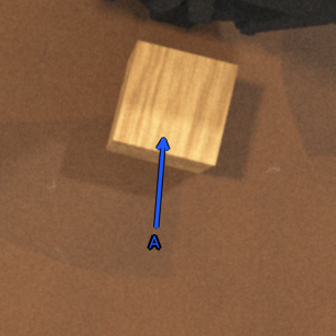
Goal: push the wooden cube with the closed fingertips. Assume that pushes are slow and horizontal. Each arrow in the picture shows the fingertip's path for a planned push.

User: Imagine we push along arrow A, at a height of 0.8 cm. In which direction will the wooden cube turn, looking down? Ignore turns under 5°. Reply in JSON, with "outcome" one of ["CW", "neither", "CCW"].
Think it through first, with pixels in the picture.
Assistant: The push goes from (156, 226) to (163, 139).
In the picture, it goes mostly up.
The center of mass is at (169, 109). Projected to the push's height, it's at (166, 112).
The push's line passes through the center of mass.
Pushing up, through the center of mass, slides it with almost no turn.
Answer: {"outcome": "neither"}
